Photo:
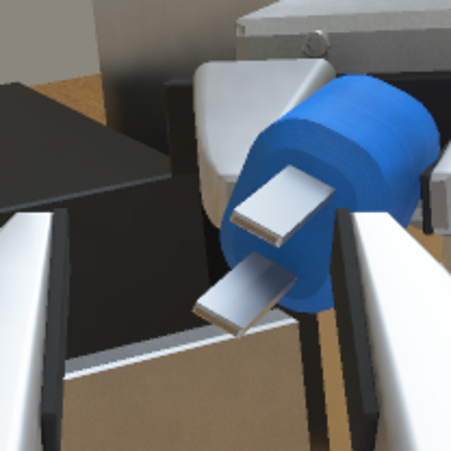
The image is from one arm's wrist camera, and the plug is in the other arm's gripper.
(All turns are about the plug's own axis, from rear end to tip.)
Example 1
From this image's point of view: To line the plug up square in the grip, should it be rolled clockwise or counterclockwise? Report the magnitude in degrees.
28° counterclockwise
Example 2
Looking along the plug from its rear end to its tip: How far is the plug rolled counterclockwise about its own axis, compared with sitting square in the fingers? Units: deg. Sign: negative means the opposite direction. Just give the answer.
28
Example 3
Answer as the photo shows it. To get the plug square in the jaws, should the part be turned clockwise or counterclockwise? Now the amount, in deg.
28° counterclockwise
